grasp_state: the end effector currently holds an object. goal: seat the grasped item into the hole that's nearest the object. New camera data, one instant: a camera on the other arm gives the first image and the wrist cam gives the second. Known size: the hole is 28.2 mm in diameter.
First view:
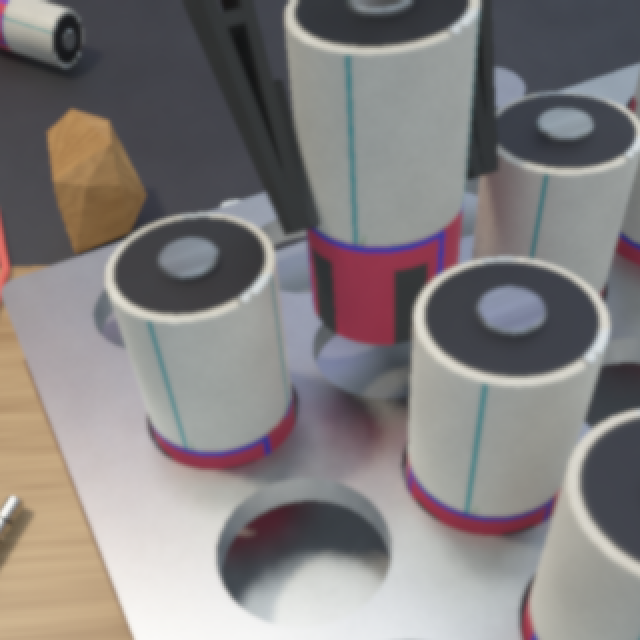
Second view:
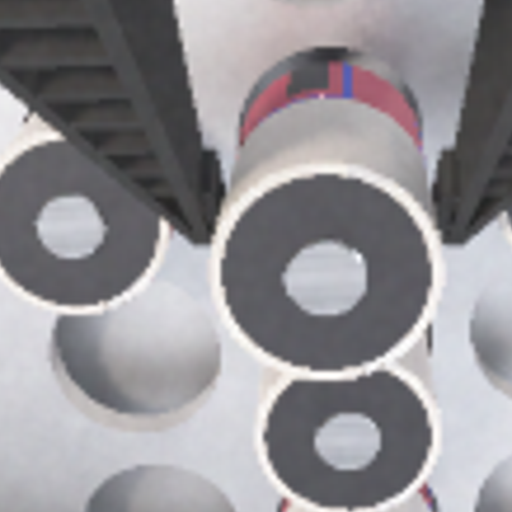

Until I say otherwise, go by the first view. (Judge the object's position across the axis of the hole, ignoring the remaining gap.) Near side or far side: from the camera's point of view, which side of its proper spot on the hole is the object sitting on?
Far side
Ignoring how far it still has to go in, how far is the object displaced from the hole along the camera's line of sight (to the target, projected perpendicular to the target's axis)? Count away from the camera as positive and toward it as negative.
+1.0 mm
